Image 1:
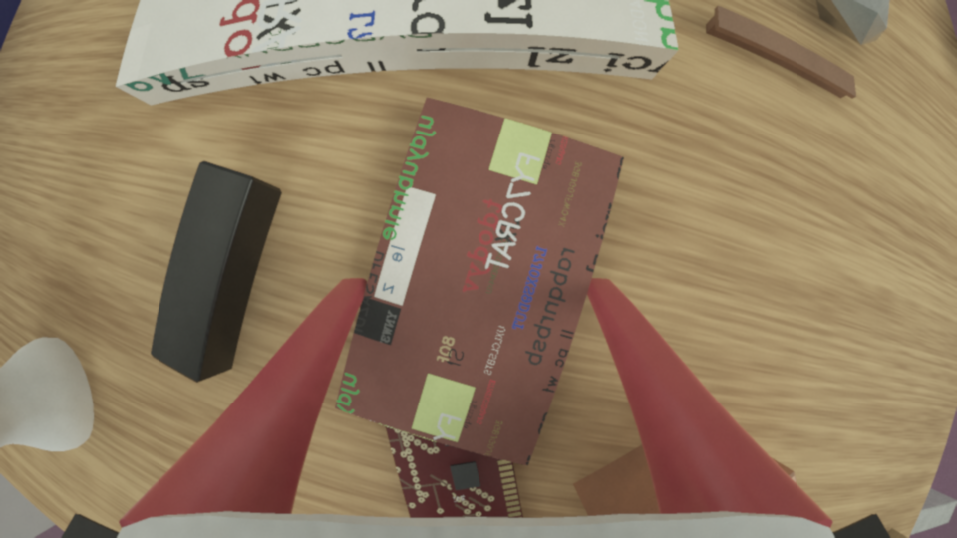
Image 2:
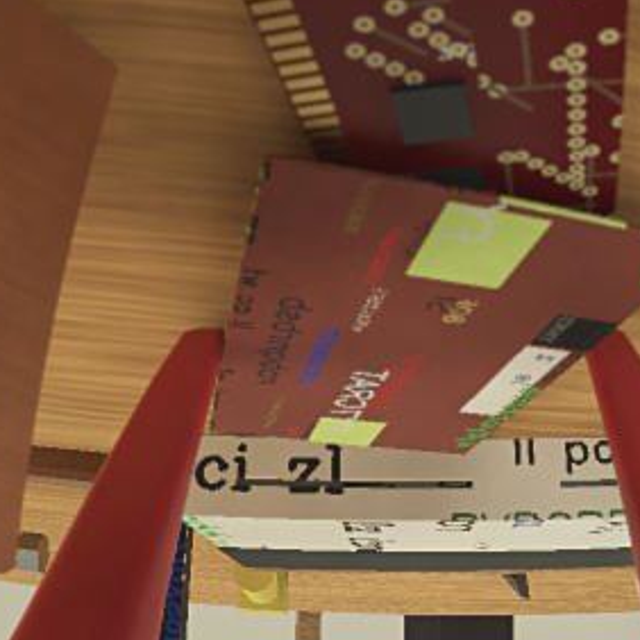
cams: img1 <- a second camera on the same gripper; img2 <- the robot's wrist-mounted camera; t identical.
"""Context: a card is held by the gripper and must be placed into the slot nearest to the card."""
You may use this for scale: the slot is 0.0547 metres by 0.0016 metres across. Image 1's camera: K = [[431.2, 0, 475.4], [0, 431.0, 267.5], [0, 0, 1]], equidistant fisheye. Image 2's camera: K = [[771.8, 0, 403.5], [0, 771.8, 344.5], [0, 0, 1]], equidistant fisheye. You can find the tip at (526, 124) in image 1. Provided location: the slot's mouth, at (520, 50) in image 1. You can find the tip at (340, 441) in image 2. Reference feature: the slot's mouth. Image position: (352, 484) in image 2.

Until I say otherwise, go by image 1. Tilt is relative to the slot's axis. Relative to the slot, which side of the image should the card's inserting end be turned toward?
Left
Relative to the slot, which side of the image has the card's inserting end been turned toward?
Right
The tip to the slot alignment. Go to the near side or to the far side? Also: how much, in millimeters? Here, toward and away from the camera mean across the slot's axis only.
Near side, 4.1 mm
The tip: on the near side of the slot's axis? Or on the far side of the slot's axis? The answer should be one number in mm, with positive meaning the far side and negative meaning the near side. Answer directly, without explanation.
+4.1
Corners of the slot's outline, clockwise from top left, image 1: (418, 49), (618, 56), (616, 58), (418, 52)
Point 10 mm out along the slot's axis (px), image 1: (521, 83)
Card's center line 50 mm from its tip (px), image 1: (469, 312)
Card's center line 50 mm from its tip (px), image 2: (413, 339)
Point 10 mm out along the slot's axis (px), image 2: (349, 472)
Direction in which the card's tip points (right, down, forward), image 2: [-0.29, 0.41, 0.86]
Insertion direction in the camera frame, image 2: [0.00, 0.41, 0.91]
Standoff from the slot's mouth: 20.0 mm
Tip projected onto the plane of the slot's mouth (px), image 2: (347, 467)
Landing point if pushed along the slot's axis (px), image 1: (524, 57)
